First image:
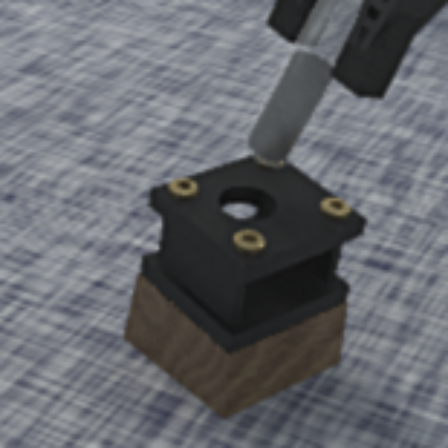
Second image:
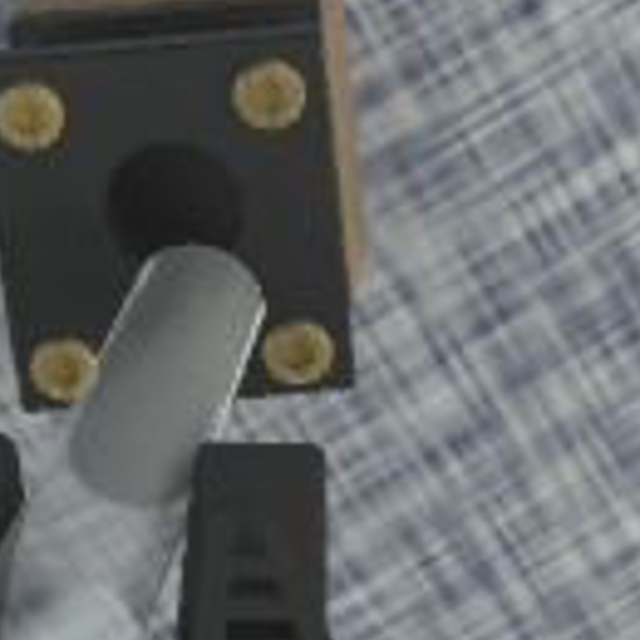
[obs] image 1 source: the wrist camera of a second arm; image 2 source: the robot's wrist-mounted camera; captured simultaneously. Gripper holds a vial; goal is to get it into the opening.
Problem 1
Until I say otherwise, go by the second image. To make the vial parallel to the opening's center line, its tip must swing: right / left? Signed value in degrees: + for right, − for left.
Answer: -7
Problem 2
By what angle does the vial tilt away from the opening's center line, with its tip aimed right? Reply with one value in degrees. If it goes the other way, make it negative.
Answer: 7
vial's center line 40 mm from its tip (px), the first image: (344, 10)
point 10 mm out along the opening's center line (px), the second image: (165, 239)
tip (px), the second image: (202, 293)
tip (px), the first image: (264, 152)
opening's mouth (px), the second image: (173, 208)
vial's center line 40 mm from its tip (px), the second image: (77, 578)
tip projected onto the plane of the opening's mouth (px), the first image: (257, 190)
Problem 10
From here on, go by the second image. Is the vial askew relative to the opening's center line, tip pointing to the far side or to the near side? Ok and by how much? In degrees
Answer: near side, 15°
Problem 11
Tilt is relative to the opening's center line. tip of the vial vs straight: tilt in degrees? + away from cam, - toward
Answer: -15°
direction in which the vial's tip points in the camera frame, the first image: [-0.41, 0.72, 0.56]
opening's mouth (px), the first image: (248, 202)
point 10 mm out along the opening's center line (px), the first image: (254, 167)
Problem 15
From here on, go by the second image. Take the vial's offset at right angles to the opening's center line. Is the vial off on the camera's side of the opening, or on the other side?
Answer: the other side
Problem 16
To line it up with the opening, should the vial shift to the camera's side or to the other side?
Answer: the camera's side
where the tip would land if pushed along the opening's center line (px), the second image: (208, 257)
